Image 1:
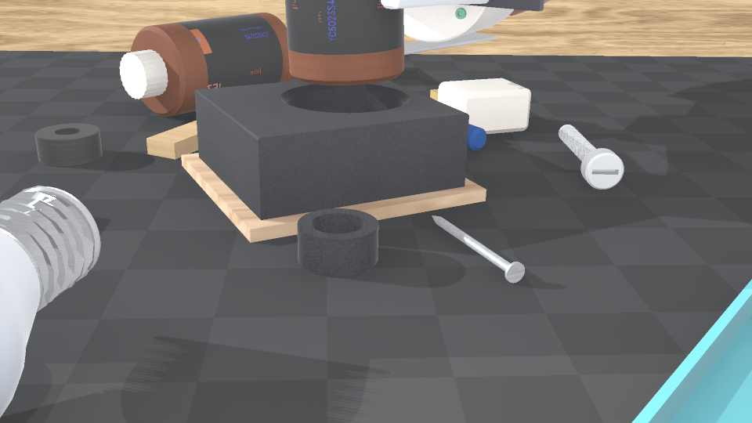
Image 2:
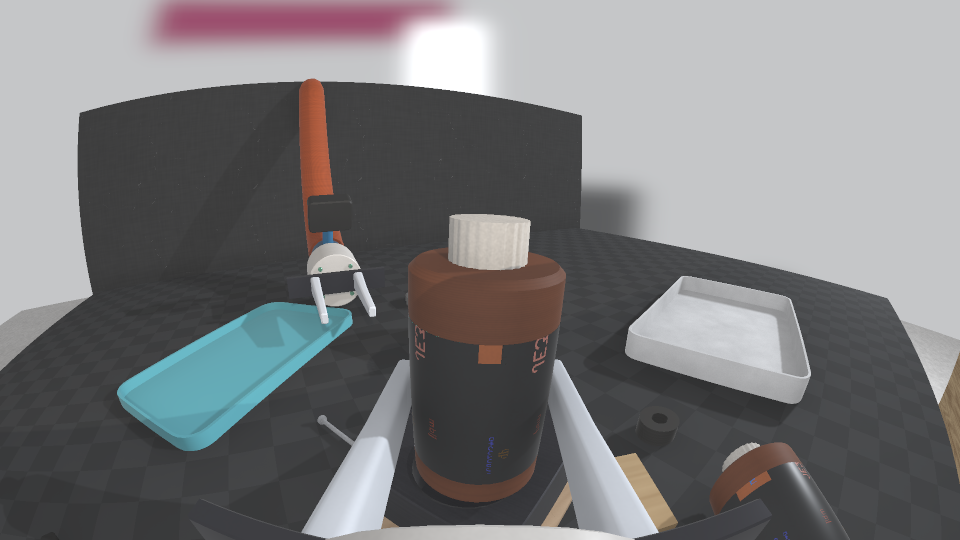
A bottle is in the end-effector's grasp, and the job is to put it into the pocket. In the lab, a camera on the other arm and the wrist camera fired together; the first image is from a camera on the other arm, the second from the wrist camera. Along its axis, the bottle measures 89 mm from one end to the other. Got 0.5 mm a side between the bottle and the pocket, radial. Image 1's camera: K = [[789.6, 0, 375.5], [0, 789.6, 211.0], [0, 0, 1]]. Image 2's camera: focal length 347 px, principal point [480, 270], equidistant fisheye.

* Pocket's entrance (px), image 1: [345, 96]
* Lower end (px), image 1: [347, 75]
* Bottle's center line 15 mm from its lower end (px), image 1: [345, 36]
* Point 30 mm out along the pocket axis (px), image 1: [345, 17]
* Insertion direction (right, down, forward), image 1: [-0.02, 0.93, 0.37]
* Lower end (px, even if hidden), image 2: [475, 460]
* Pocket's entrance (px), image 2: [468, 460]
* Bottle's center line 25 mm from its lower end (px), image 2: [478, 410]
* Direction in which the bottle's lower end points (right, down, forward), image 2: [-0.05, 0.97, 0.25]
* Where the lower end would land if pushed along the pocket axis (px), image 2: [475, 472]
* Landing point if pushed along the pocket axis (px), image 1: [347, 92]

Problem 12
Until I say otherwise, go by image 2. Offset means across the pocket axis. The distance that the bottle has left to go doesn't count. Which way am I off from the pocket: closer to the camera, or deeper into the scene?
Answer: Closer to the camera.

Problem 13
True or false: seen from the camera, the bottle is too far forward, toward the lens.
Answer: True

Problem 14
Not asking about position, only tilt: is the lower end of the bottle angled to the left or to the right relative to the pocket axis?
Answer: Left

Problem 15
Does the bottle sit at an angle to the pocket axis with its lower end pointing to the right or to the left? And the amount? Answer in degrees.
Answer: 2.9 deg left
